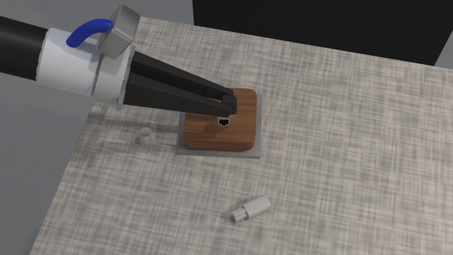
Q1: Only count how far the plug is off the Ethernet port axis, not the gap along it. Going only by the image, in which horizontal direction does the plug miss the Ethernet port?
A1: Rightward

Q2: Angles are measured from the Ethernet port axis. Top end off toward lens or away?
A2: toward

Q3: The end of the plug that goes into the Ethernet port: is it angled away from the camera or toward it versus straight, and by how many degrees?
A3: Away from the camera, 8°
